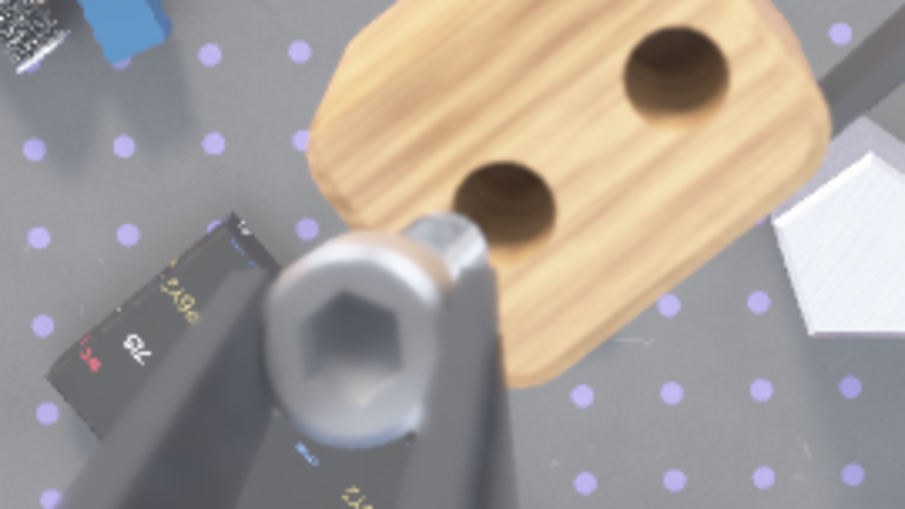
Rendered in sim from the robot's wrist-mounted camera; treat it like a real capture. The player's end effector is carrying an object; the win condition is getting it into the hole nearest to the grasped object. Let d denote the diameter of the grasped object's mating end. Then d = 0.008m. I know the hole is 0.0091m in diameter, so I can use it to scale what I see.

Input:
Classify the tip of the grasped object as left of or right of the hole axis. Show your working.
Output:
Leading end at (440, 261), hole at (503, 212)
Gap along the axis ≈ 13.6 mm
Pushed straight in, it lands at (450, 211)
Its miss has a component of 52.6 px left
Scale that way ≈ 11.82 px/mm
Offset = 52.6 / 11.82 = 4.5 mm
So: Left

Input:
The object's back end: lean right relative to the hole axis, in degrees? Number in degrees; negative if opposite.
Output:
-6

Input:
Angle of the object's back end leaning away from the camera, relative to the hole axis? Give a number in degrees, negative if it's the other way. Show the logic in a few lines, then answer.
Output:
Leading end at (440, 261)
30 mm back along its center line: (378, 321)
If it were straight, that would be at (413, 401)
The difference has a component of 70.6 px toward the camera
At about 14.8 px/mm, that's 70.6 / 14.8 = 4.8 mm
Its back end leans asin(4.8 / 30) = 9° that way, so its leading end points away from the camera
So: -9
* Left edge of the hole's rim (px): (450, 204)
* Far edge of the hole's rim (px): (495, 265)
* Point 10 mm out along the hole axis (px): (499, 248)
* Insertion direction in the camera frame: [0.02, -0.07, 1.00]
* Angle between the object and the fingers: 7°
